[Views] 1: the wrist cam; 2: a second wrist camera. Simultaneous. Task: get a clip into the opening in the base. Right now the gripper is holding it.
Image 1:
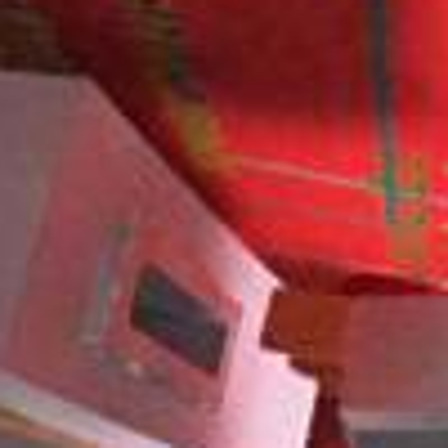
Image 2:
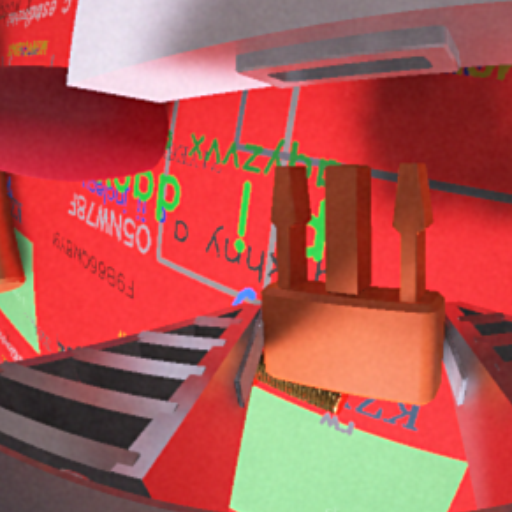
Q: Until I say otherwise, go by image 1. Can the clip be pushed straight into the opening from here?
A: Yes. It's lined up and straight, so push it straight in.

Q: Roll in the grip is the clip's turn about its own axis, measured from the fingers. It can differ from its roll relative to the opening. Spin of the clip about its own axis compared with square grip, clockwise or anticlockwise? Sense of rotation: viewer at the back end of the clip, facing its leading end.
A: Anticlockwise

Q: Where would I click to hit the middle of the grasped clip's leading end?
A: (298, 344)

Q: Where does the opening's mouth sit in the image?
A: (183, 324)

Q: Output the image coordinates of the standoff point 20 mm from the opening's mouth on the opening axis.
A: (339, 352)

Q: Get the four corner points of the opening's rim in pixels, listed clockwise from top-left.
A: (144, 256), (230, 325), (216, 380), (126, 322)

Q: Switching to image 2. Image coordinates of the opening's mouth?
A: (347, 70)

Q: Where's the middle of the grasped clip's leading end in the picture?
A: (348, 164)

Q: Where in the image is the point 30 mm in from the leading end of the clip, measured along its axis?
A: (350, 348)

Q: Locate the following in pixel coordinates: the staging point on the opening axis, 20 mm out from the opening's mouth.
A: (348, 197)

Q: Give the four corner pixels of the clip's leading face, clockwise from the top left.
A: (273, 165), (416, 162), (426, 163), (294, 166)

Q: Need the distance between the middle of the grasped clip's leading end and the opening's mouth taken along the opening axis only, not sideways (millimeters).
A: 15 mm

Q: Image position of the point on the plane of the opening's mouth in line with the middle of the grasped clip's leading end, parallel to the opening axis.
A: (347, 70)

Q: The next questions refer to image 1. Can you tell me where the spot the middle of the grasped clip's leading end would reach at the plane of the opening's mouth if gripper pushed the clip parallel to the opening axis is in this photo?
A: (183, 323)

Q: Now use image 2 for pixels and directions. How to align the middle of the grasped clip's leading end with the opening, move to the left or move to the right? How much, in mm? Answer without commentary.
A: 0 mm

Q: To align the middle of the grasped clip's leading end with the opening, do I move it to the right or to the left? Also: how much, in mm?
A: 0 mm
